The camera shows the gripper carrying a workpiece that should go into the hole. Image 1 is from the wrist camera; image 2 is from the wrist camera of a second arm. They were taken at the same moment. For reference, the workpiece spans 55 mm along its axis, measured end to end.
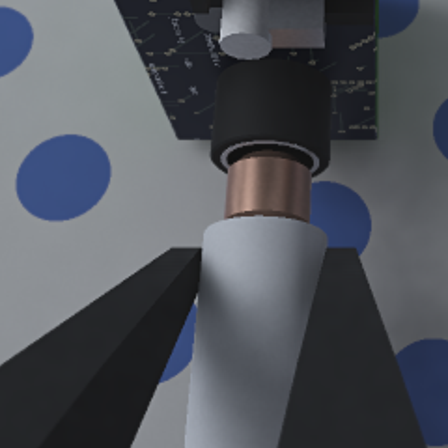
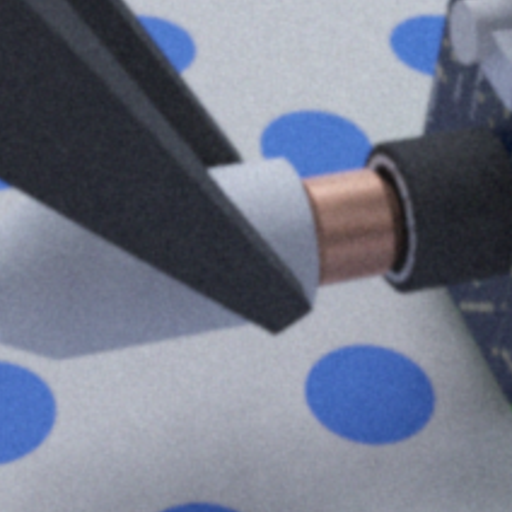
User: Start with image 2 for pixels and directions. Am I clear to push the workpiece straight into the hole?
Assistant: Yes. It's lined up and straight, so guide it straight in.
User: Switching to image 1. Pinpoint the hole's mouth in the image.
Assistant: (270, 161)
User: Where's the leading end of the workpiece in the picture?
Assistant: (270, 162)
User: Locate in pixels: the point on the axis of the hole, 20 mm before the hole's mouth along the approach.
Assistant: (263, 270)
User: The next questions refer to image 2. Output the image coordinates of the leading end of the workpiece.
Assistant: (387, 220)
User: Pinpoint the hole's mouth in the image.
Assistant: (388, 219)
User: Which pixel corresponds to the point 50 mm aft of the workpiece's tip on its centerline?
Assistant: (25, 283)
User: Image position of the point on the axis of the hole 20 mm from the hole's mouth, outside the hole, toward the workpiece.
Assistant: (250, 243)
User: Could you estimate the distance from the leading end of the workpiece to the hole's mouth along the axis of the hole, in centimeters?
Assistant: 0.02 cm
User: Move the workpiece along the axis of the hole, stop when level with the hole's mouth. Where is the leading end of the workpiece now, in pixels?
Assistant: (388, 220)
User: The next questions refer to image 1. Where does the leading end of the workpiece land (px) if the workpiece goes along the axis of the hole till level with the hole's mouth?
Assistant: (270, 161)
